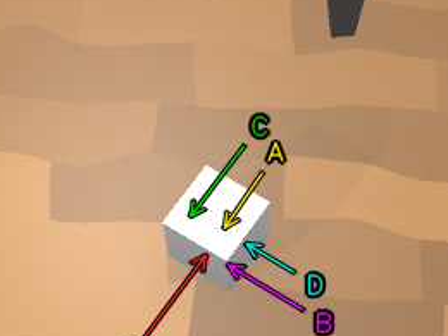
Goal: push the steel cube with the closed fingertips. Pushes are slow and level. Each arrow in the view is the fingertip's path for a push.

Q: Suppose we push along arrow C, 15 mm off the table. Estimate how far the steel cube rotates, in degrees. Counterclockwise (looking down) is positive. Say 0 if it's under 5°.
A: 43
